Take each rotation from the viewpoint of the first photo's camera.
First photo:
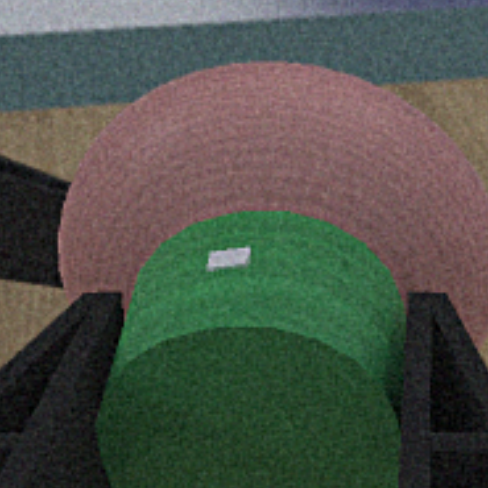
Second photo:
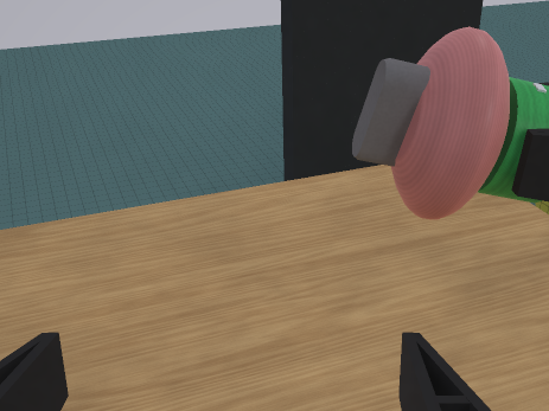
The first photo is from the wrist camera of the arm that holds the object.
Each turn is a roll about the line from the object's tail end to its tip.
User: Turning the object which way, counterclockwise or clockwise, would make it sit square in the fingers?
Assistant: Clockwise

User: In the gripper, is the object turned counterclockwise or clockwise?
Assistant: Counterclockwise
